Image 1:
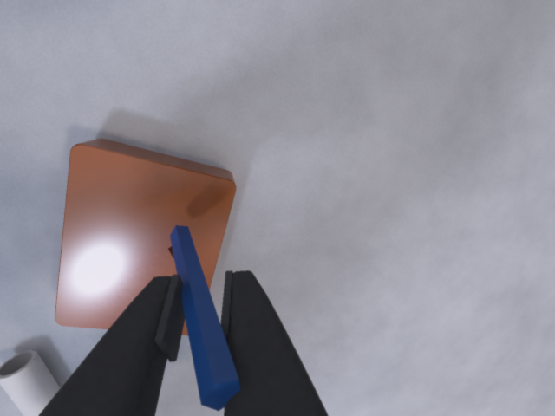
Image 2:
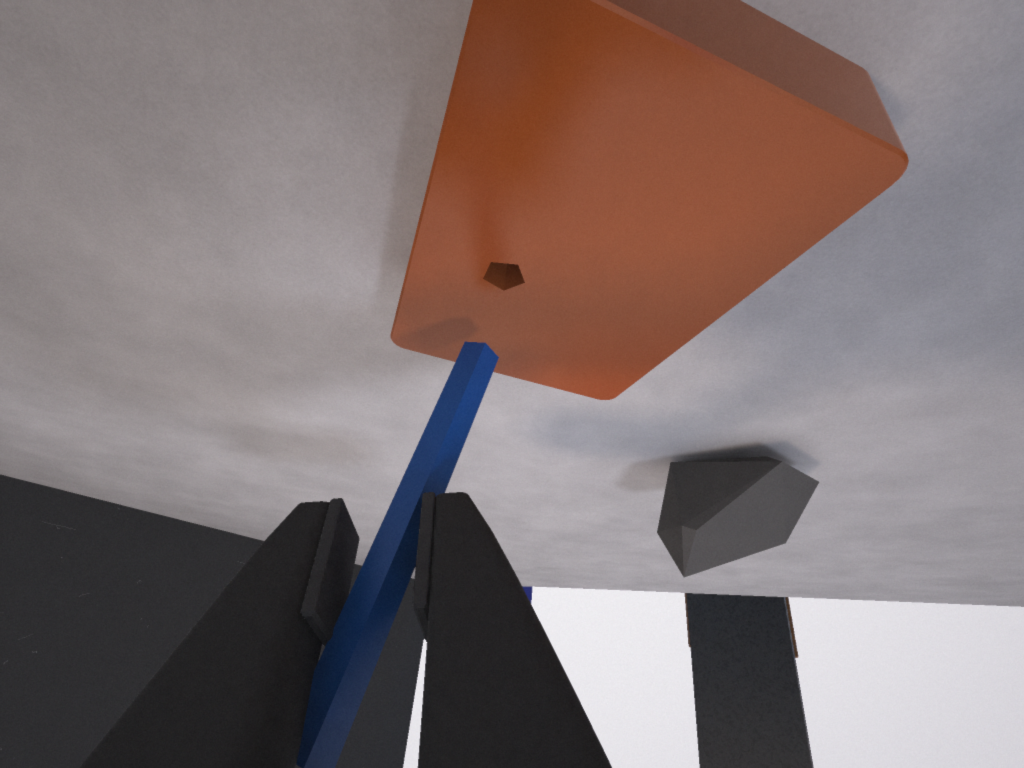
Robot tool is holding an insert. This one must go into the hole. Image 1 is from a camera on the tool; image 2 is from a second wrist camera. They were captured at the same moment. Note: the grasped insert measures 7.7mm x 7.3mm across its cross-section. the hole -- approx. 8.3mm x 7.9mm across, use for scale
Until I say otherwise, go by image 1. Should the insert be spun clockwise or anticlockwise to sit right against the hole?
clockwise
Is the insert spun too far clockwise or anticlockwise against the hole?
anticlockwise
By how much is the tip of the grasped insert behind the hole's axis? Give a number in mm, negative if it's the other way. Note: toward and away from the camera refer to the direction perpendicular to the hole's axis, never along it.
-13.1
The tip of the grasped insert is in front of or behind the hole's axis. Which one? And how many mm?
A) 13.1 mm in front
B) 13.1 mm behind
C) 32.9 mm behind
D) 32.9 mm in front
A
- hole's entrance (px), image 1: (178, 250)
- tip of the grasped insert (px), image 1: (180, 233)
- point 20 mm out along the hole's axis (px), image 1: (171, 275)
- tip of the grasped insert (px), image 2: (480, 352)
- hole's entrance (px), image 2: (504, 276)
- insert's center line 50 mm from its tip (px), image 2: (372, 603)
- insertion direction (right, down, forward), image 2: [0.09, -0.87, 0.48]
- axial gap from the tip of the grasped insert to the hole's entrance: 10.0 mm
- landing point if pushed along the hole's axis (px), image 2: (486, 313)
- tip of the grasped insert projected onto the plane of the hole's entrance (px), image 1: (183, 223)
